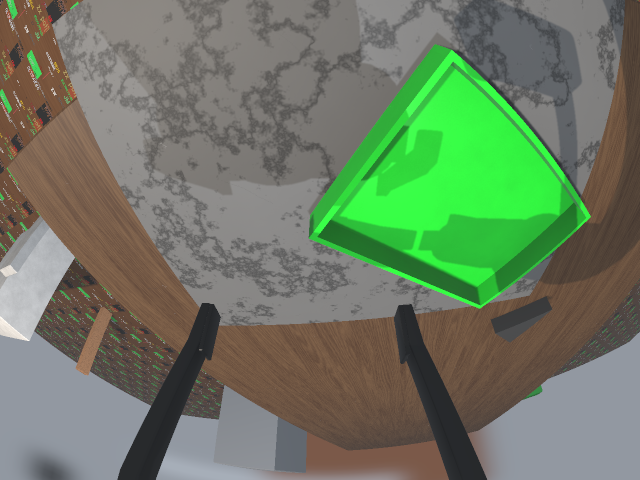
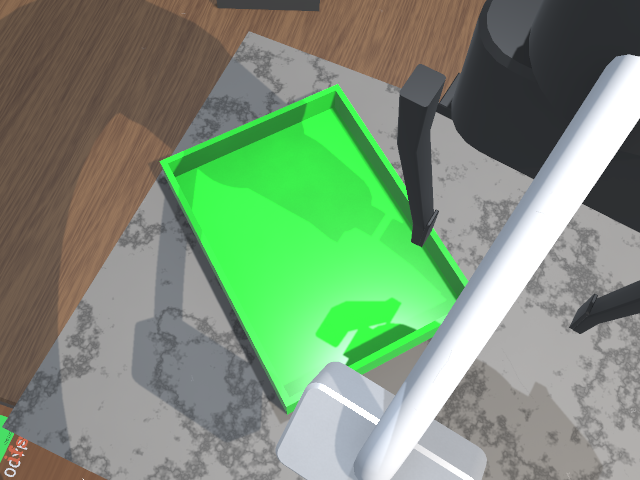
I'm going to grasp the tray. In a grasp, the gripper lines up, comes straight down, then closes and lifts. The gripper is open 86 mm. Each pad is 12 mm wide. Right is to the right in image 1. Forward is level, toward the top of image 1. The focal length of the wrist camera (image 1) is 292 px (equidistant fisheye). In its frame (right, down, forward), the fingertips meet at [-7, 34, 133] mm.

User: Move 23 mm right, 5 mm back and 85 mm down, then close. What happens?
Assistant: A finger hits the tray on the way in.

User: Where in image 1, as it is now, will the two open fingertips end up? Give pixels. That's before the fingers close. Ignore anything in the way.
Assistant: [281, 210] and [405, 209]
